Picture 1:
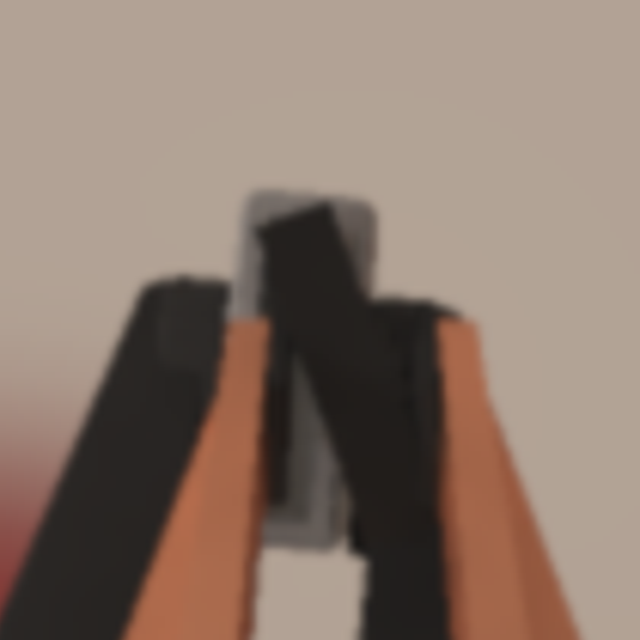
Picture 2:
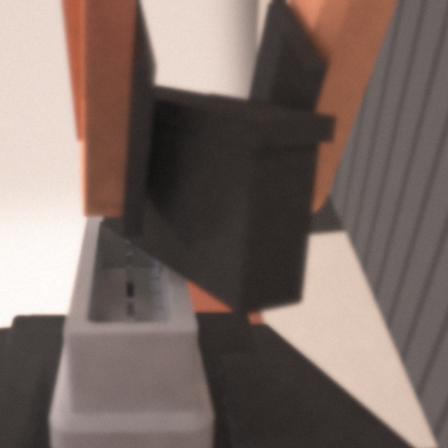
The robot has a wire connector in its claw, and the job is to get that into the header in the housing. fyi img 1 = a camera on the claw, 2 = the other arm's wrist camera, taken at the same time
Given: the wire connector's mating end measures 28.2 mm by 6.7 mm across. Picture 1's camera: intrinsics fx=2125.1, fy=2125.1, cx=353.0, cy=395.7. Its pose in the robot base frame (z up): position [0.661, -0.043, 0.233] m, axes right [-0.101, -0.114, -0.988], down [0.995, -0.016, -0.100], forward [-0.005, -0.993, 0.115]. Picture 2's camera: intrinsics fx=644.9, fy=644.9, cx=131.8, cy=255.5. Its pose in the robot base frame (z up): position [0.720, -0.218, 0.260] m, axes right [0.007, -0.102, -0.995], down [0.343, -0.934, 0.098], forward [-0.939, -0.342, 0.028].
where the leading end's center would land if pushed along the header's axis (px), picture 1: (348, 377)
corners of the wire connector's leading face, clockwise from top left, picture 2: (101, 225), (152, 218), (306, 304), (240, 318)
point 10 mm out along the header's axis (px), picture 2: (128, 163)
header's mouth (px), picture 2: (129, 260)
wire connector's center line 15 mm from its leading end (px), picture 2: (193, 106)
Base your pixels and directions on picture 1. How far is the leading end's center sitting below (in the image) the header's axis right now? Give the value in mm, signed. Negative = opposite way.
0.8
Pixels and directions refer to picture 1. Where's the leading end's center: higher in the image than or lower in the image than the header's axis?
lower
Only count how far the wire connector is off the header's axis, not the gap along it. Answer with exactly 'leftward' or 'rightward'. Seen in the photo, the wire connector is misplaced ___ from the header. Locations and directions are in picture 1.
rightward
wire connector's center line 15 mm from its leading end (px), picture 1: (348, 373)
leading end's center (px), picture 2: (187, 258)
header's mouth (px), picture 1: (288, 369)
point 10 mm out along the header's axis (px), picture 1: (282, 366)
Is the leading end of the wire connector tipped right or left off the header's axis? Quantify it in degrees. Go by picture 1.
left, 1°
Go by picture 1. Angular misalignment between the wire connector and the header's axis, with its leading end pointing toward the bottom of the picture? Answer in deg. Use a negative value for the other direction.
0
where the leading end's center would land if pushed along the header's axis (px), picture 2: (187, 260)
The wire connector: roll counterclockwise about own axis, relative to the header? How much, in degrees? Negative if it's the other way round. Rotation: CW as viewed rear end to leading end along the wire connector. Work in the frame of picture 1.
25
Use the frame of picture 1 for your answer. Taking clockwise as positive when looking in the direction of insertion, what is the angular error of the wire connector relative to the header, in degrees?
-25°
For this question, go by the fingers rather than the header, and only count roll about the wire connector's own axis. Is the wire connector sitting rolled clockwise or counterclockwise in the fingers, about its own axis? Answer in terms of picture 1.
counterclockwise
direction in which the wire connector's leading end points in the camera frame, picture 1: [0.00, 0.01, 1.00]
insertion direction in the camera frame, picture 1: [0.02, 0.01, 1.00]
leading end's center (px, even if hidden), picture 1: (348, 377)
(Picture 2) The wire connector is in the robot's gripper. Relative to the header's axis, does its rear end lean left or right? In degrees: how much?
right, 1°
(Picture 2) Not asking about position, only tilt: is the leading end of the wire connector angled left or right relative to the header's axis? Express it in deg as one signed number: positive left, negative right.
1
